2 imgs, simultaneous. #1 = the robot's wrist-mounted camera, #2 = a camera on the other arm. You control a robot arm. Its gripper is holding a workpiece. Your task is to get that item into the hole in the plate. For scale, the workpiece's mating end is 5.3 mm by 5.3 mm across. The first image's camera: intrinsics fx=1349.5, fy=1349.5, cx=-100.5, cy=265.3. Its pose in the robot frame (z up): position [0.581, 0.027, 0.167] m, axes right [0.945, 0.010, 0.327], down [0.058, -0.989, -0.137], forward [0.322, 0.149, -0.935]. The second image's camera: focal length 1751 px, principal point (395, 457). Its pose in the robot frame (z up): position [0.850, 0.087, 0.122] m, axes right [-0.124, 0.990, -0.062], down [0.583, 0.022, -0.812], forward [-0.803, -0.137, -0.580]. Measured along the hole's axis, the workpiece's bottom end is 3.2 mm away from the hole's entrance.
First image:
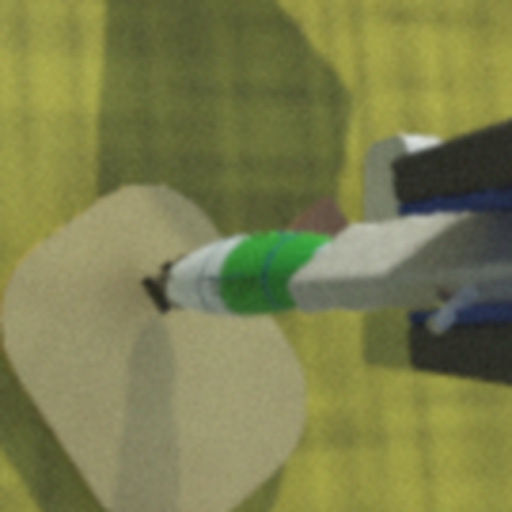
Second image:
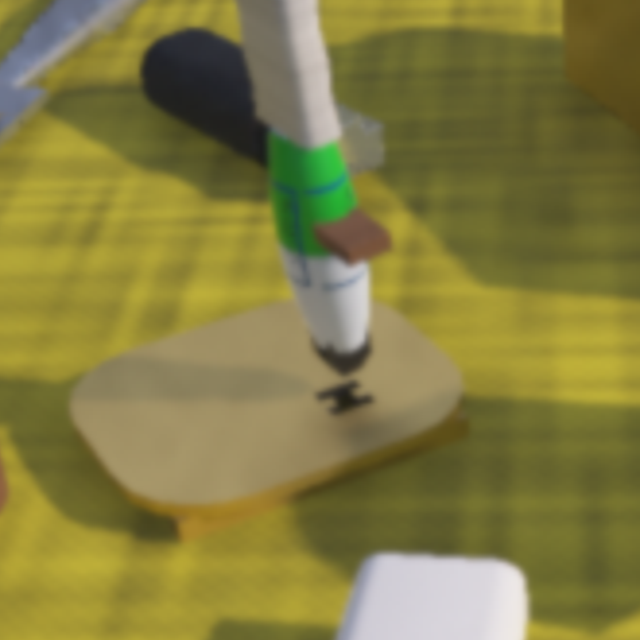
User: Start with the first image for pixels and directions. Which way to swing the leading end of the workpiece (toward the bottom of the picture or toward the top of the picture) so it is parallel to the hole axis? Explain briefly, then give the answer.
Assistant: Leading end at (168, 282)
50 mm back along its center line: (444, 258)
If it were straight, that would be at (422, 220)
The difference has a component of 42.4 px toward the bottom of the picture
At about 9.95 px/mm, that's 42.4 / 9.95 = 4.3 mm
Its tail end leans asin(4.3 / 50) = 5° that way, so its leading end points toward the top of the picture
=> Down

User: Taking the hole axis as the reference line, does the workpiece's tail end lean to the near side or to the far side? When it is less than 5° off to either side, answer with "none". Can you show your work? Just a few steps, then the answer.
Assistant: If it were straight, the workpiece would be seen about 31° from end-on
It's seen about 33° from end-on
Its tail end leans 33 - 31 = 2° to the far side, so its leading end points to the near side
=> none

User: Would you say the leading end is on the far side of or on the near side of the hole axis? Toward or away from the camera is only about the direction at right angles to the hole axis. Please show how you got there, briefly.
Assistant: The first image: leading end at (168, 282), hole at (165, 288)
The second image: leading end at (345, 368), hole at (344, 397)
Let g be the gap along the axis, d the offset away from the first image's camera, and s the offset downward in the first image
s ≈ -0.6 mm
In the first image it looks 0.4 mm out along the axis: 0.52 g + 0.86 d = 0.4
In the second image it looks 3.4 mm out along the axis: 0.84 g - 0.55 d - 0.03 s = 3.4
Solving: g = 3.1 mm, d = -1.4 mm
=> Near side

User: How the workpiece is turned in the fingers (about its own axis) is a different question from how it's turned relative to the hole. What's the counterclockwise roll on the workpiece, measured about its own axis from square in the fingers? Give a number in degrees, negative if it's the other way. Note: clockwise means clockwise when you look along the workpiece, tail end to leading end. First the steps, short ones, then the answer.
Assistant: Across its leading end, its midline runs from (162, 274) to (173, 291)
Square in the fingers, that would run from (167, 272) to (168, 293)
So it's rolled about 31° counterclockwise
=> 31
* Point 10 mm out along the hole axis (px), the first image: (204, 278)
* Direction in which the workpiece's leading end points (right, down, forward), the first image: [-0.37, 0.06, 0.93]
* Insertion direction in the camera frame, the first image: [-0.33, 0.14, 0.94]
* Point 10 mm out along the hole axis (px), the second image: (337, 327)
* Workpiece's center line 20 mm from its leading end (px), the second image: (318, 226)
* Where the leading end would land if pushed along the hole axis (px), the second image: (347, 390)
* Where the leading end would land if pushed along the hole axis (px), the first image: (156, 285)
